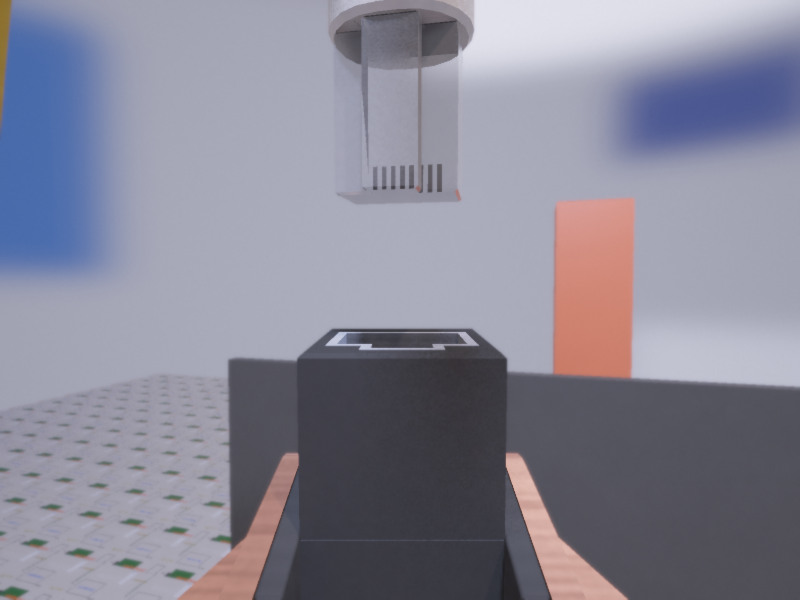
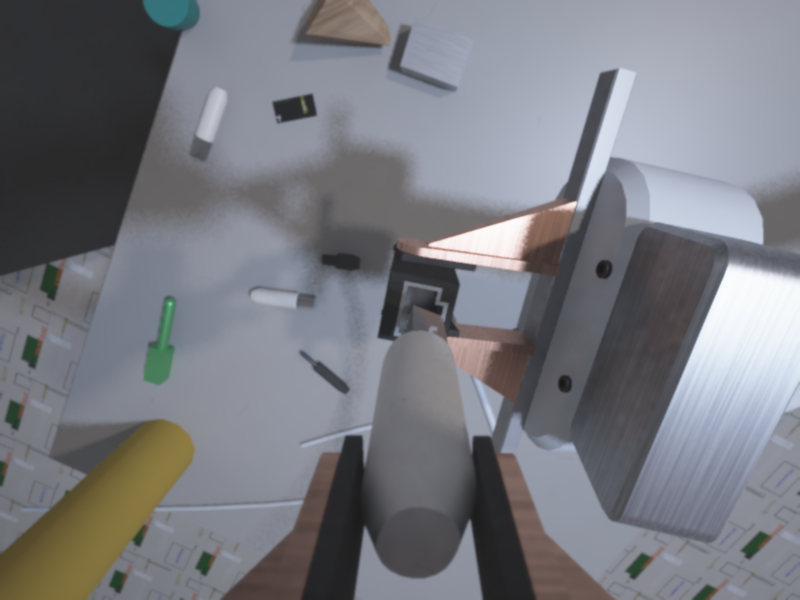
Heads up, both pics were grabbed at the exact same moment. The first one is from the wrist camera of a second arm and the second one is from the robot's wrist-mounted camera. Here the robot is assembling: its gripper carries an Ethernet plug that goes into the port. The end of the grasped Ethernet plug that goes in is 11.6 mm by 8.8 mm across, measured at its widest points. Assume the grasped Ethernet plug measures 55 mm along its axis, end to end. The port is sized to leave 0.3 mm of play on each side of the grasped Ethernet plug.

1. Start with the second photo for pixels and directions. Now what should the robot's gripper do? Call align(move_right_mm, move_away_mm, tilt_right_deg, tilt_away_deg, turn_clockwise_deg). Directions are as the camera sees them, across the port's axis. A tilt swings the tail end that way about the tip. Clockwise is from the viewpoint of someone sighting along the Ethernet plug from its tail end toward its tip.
align(0.0, -0.1, 0, 0, -11)
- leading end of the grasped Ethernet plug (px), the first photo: [401, 198]
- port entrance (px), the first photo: [402, 338]
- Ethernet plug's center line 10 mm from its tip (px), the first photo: [401, 95]
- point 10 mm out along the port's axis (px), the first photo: [402, 239]
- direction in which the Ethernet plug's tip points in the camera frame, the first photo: [0.00, 1.00, 0.07]
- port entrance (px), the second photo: [417, 312]
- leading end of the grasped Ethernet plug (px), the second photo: [417, 334]
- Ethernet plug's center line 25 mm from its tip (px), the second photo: [417, 392]
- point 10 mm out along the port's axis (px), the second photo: [417, 327]
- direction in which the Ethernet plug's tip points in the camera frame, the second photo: [0.03, -0.30, 0.95]
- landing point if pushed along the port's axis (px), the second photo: [417, 312]
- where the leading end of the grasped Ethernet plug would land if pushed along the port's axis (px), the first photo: [401, 338]
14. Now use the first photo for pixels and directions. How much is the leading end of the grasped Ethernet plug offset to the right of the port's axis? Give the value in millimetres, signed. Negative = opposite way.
-0.1
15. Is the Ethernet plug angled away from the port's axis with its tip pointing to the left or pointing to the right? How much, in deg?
0.0 degrees
